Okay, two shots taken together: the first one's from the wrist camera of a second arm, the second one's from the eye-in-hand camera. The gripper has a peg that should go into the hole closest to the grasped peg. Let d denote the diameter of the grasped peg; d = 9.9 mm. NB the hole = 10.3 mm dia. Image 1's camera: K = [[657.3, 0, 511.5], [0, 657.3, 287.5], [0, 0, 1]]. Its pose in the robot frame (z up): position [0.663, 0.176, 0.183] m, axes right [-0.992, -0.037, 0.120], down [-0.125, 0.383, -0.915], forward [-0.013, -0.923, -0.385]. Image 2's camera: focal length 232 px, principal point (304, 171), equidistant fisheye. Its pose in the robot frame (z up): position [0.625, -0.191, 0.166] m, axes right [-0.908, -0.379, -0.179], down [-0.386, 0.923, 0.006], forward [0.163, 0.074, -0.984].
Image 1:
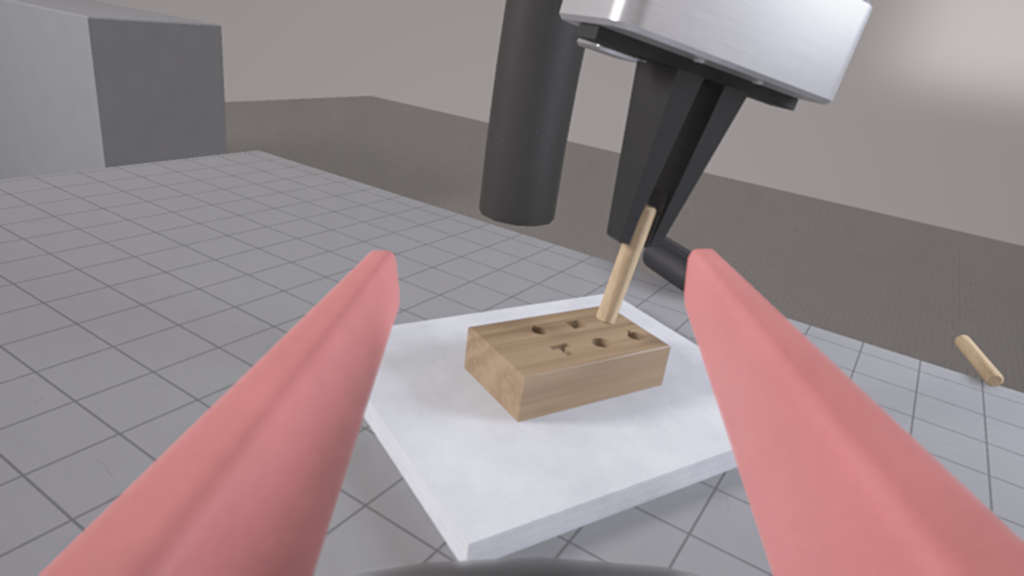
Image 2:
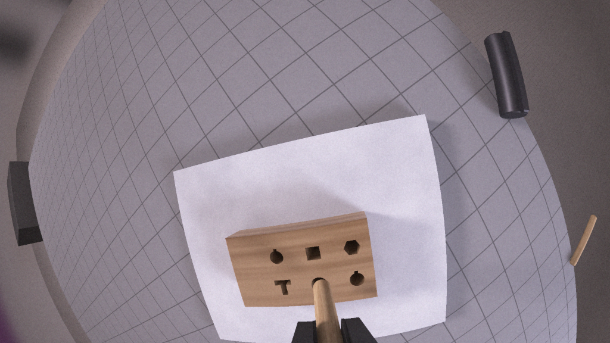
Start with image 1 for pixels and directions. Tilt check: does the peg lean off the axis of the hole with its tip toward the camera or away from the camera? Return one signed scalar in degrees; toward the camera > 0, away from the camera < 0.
6
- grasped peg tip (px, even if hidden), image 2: (321, 286)
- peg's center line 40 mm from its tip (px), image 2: (328, 328)
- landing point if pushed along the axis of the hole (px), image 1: (601, 338)
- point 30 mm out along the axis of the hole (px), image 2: (312, 311)
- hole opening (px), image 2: (319, 284)
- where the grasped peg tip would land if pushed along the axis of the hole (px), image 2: (323, 278)
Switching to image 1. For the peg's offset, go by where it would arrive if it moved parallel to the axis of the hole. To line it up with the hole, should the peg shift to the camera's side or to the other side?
the camera's side
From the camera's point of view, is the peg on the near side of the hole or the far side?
The far side.
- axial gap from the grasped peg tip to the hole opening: 9.9 mm
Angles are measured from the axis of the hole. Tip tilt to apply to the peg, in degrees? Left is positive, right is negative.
-9°
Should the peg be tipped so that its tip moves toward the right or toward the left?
Its tip should move toward the right.
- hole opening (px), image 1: (601, 342)
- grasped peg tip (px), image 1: (604, 320)
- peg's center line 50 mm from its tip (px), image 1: (638, 228)
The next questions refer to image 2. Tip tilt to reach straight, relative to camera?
2° toward the camera.
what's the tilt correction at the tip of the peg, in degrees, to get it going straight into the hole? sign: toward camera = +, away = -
+2°
